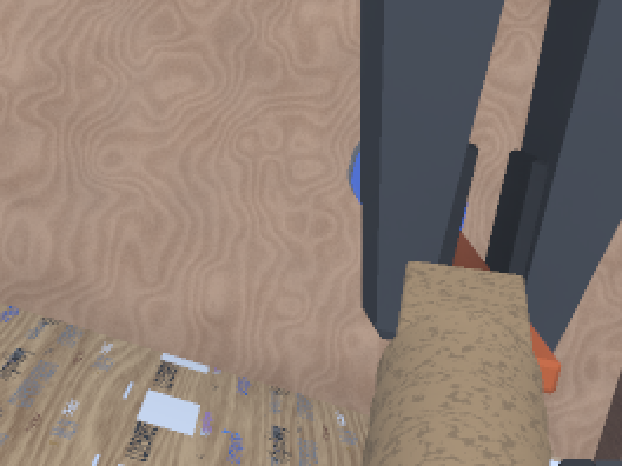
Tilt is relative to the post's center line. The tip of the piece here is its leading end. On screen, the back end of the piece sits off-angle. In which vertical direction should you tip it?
Up

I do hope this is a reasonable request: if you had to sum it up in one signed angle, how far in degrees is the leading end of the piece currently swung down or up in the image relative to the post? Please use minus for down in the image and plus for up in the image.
+2°

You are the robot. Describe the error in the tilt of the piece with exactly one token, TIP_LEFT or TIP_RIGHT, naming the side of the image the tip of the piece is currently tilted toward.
TIP_RIGHT

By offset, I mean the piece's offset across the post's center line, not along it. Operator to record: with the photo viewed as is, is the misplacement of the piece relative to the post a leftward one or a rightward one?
Leftward

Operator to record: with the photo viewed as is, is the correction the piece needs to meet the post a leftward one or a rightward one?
Rightward

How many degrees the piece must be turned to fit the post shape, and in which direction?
7° clockwise

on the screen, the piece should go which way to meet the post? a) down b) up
a

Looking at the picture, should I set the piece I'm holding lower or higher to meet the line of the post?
lower

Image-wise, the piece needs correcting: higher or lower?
Lower
